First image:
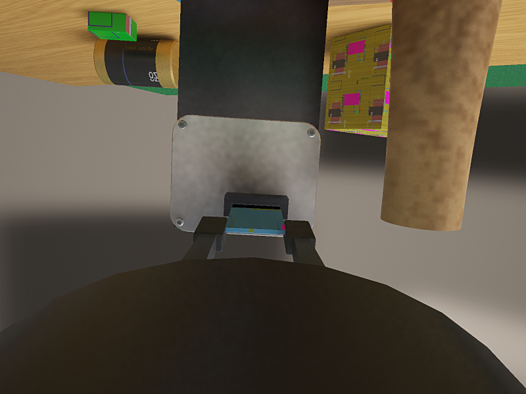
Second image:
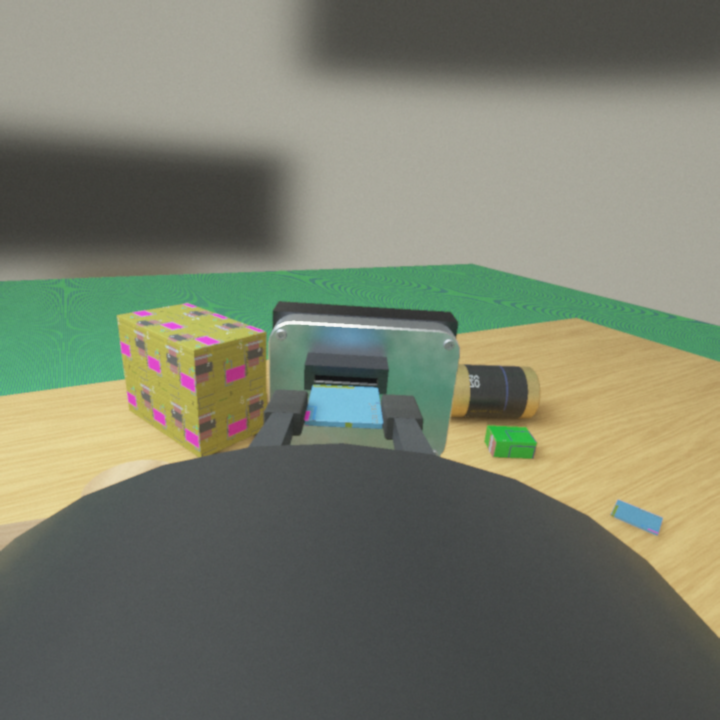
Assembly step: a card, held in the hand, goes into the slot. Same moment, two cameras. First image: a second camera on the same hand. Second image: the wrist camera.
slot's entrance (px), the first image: [256, 207]
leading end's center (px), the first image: [256, 210]
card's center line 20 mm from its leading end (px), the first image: [255, 222]
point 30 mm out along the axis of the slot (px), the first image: [255, 219]
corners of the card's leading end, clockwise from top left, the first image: [231, 207], [281, 209], [280, 213], [231, 211]
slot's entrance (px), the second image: [346, 379]
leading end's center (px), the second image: [345, 388]
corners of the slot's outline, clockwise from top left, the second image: [314, 375], [377, 378], [376, 384], [314, 381]
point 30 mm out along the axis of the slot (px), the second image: [344, 416]
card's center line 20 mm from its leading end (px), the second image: [344, 409]
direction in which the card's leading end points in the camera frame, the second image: [-0.01, -0.28, 0.96]
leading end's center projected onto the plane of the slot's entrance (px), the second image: [345, 379]
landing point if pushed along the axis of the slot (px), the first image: [256, 207]
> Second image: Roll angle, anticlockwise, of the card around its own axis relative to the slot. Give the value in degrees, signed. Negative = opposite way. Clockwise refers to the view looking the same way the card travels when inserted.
1
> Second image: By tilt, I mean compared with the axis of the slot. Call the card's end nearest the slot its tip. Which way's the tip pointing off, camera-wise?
Away from the camera.
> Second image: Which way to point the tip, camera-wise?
Toward the camera.
